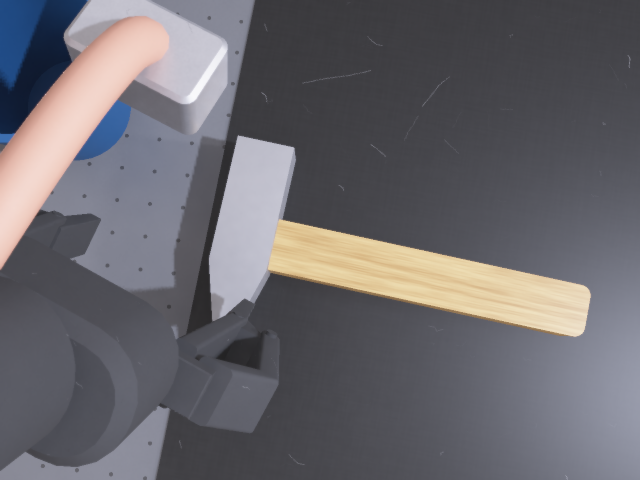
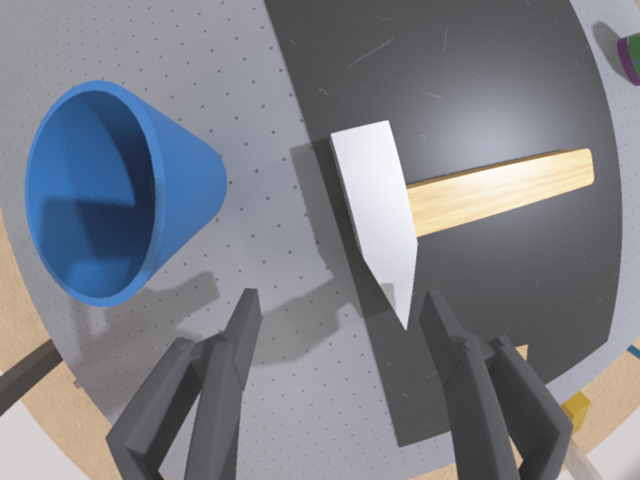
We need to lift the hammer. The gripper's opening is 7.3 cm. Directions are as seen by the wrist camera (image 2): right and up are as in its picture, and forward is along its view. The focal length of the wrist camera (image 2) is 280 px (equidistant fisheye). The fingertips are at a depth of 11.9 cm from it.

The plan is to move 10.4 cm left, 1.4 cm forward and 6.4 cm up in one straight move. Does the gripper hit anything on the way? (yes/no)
yes
